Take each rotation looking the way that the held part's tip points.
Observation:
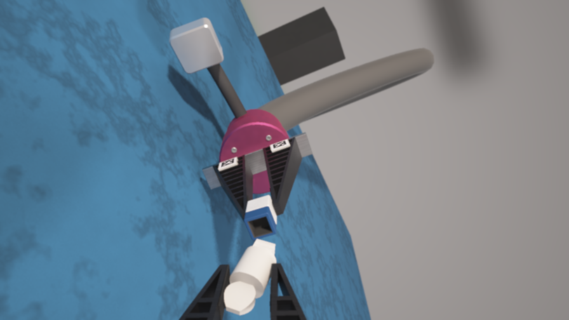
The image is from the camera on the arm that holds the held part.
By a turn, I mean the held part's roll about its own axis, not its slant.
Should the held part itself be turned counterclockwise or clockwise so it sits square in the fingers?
Counterclockwise
